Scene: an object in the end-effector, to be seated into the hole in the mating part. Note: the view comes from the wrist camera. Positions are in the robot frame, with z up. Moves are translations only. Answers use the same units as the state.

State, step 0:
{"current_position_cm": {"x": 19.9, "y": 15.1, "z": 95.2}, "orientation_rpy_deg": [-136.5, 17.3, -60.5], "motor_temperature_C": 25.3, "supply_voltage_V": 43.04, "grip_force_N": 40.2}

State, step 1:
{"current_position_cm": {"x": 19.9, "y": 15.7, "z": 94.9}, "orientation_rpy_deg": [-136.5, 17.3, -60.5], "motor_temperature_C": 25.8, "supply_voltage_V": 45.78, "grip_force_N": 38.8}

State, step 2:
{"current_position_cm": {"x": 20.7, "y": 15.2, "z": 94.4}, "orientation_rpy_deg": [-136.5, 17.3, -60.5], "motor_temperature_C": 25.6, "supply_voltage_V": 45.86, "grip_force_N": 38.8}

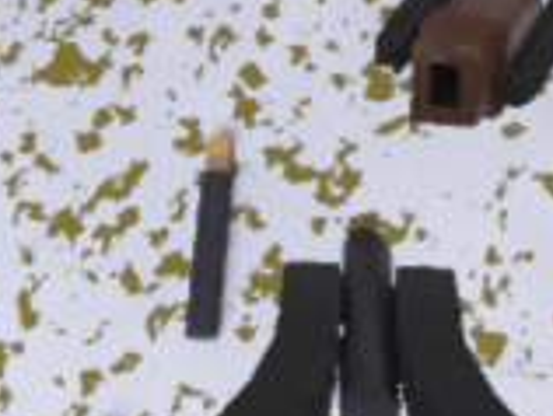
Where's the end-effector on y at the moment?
15.2

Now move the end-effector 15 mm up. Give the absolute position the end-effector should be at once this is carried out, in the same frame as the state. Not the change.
{"x": 20.7, "y": 15.2, "z": 95.9}

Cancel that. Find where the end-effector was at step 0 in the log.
{"x": 19.9, "y": 15.1, "z": 95.2}

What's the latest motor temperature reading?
25.6 C
